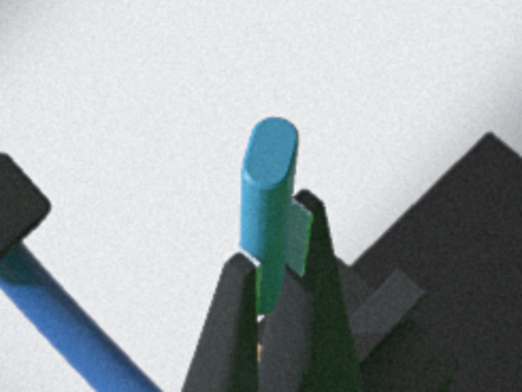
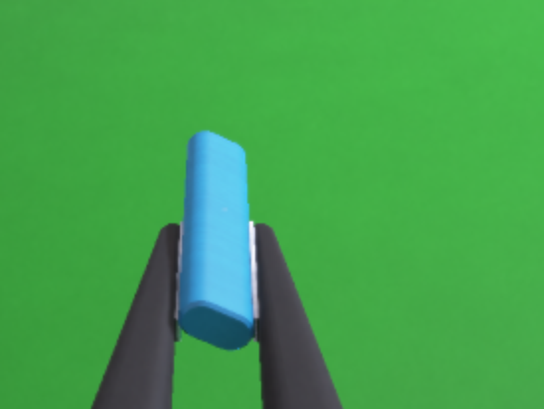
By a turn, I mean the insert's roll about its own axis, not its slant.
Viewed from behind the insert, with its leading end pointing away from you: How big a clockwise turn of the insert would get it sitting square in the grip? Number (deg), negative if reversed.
-28

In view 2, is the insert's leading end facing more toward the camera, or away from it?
Away
